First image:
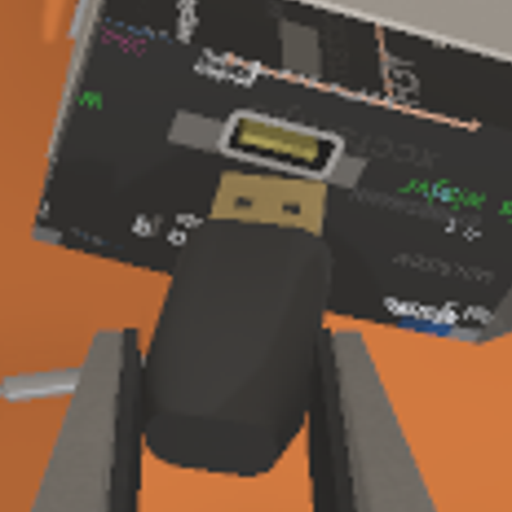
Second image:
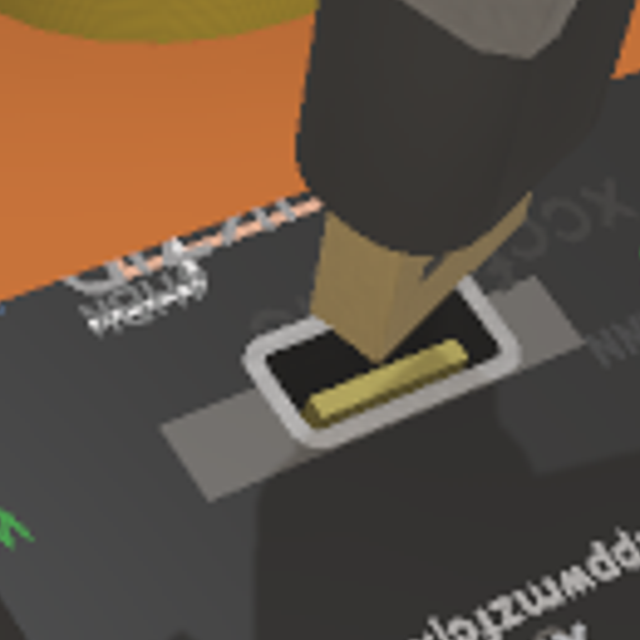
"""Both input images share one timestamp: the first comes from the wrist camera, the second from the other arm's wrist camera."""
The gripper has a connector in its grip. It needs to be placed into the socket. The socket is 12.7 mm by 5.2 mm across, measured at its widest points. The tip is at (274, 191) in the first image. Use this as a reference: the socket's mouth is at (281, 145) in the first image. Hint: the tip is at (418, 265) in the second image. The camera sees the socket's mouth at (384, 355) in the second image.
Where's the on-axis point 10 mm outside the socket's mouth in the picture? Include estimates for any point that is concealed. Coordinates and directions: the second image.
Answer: (436, 243)
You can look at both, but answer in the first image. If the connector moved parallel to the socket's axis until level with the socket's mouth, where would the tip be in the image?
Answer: (273, 144)
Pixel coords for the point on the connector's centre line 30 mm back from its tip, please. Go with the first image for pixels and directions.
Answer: (229, 372)
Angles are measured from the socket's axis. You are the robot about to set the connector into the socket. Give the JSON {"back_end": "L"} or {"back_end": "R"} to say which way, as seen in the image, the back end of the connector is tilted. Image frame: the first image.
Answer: {"back_end": "L"}
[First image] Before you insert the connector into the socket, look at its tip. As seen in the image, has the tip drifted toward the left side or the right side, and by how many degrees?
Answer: The right side, 8 degrees
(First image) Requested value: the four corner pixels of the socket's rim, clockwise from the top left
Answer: (239, 116), (337, 142), (322, 173), (225, 147)
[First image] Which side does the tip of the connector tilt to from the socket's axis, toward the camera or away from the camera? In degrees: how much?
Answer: Away, 4°
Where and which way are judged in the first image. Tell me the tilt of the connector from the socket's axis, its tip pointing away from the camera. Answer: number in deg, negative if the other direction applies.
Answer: 4
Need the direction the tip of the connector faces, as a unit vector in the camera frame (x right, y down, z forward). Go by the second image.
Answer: [-0.16, 0.48, 0.86]
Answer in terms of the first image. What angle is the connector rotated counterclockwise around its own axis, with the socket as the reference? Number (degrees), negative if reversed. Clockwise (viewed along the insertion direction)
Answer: 18
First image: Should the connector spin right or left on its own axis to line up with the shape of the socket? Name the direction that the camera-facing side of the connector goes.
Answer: Right
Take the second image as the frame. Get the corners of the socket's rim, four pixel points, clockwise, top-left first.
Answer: (259, 357), (452, 281), (505, 354), (312, 434)
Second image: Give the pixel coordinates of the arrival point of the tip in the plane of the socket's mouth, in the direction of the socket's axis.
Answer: (372, 365)
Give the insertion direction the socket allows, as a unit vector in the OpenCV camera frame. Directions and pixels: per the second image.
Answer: [-0.30, 0.53, 0.79]
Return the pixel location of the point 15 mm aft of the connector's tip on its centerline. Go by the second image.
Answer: (459, 89)
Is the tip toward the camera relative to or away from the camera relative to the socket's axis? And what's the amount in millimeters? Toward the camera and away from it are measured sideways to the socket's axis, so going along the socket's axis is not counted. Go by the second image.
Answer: Toward, 1 mm
